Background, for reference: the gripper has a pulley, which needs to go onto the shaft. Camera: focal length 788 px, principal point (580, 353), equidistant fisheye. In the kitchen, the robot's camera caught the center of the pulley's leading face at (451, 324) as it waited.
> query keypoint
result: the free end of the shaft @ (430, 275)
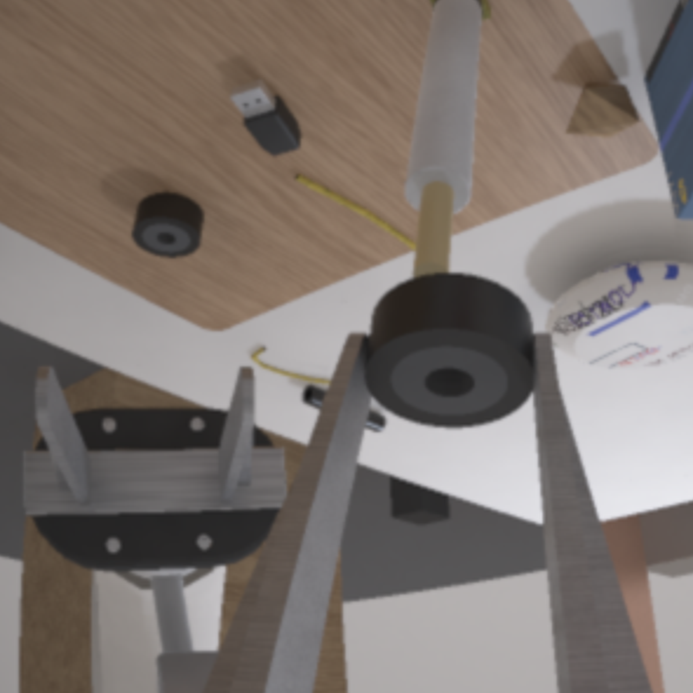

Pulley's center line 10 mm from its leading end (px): (450, 366)
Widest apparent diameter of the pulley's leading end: 160 px
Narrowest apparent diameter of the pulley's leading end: 103 px
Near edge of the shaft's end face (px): (431, 262)
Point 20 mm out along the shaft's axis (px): (425, 352)
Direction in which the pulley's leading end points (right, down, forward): [-0.07, -0.79, 0.60]
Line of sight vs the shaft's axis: 47.1°
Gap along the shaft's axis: 13.5 mm
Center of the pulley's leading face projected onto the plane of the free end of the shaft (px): (454, 273)
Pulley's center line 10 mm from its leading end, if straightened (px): (450, 366)
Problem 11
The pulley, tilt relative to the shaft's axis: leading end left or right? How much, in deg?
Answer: 0.0°
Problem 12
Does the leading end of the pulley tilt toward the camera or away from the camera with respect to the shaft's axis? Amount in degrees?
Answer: 0.0°
